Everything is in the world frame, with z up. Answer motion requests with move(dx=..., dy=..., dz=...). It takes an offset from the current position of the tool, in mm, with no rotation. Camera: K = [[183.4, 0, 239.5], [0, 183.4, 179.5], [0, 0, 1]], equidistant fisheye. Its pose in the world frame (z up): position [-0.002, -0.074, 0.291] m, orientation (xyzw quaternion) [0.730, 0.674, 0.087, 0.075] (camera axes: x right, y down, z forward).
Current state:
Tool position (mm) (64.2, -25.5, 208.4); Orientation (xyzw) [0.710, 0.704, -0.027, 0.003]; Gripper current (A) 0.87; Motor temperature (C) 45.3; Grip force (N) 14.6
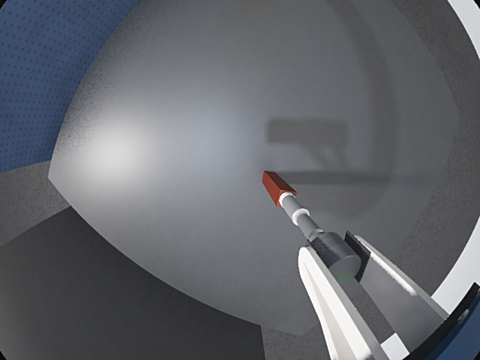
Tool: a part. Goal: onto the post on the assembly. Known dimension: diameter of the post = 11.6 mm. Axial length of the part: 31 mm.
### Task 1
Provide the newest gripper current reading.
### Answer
0.87 A
